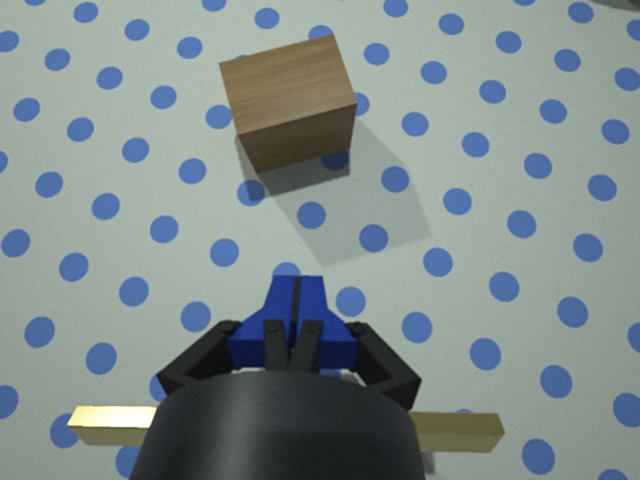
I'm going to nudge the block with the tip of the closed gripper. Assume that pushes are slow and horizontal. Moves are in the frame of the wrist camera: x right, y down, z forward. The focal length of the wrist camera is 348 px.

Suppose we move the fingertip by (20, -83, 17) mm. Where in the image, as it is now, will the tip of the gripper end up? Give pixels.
(345, 102)

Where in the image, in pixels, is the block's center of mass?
(291, 110)

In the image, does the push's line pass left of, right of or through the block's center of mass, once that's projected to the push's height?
Right of it

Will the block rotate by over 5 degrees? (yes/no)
yes

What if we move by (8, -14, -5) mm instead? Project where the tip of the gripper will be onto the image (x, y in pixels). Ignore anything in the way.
(318, 256)

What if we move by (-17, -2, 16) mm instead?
(263, 280)

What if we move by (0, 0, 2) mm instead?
(299, 289)

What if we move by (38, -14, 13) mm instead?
(386, 254)

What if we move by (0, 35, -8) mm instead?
(297, 385)

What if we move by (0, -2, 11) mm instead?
(300, 281)
